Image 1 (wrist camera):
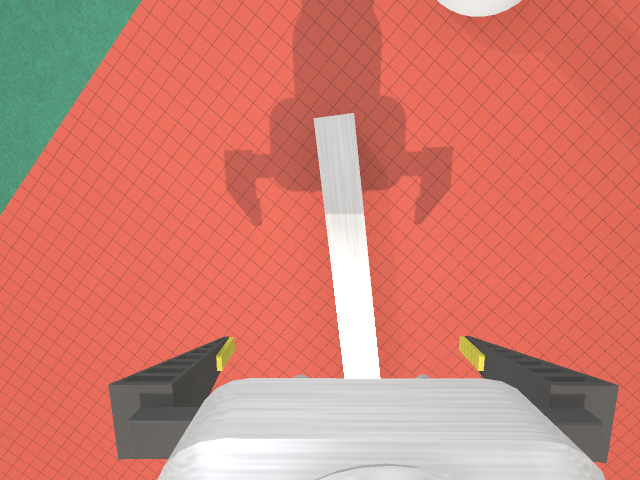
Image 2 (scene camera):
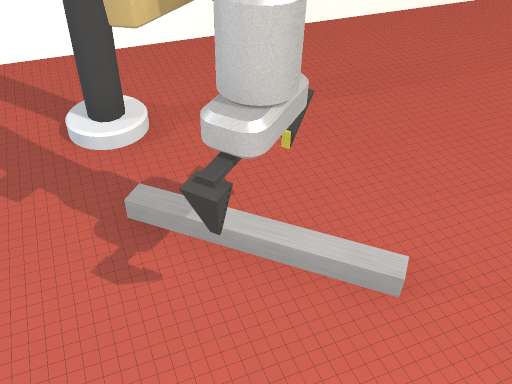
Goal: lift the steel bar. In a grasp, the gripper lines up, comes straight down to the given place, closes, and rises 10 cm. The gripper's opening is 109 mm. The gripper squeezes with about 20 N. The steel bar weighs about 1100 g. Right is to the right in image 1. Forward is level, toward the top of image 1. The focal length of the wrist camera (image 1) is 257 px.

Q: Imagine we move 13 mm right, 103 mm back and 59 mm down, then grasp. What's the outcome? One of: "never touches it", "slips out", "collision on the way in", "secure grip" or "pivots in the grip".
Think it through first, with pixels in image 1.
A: Open fingertips: (283, 427) and (425, 428)
Their height above the table: 15 mm
Way in: clear.
The fingers overlap it by 6 mm from their tips.
Width at the pads: 26 mm
Once gripped, the pads press on it head-on.
Weight: about 1100 g
Center of mass: (352, 296), 104 mm horizontally from the middle of where it's gripped
That's more twist than the pads can resist.
Answer: pivots in the grip
